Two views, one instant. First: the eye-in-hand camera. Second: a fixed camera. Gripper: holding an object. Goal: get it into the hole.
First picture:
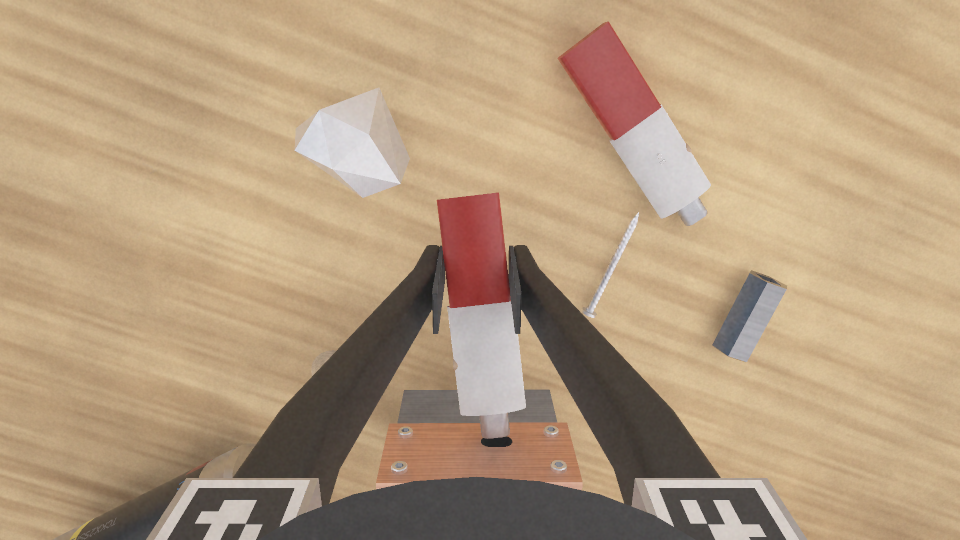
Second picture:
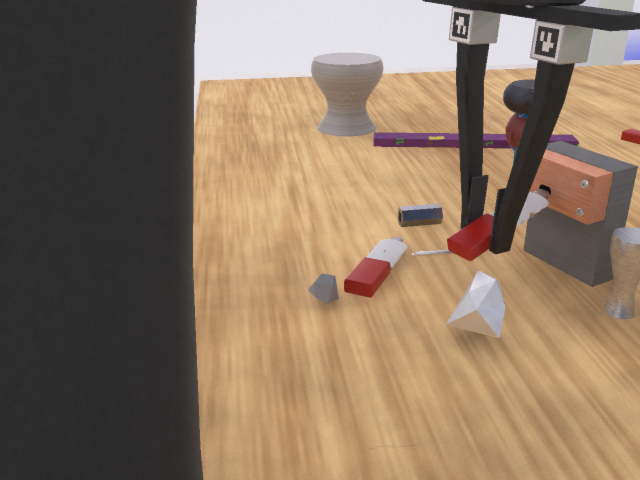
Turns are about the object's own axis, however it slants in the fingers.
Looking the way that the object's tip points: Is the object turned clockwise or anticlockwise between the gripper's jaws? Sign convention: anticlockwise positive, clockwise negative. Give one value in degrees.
-1
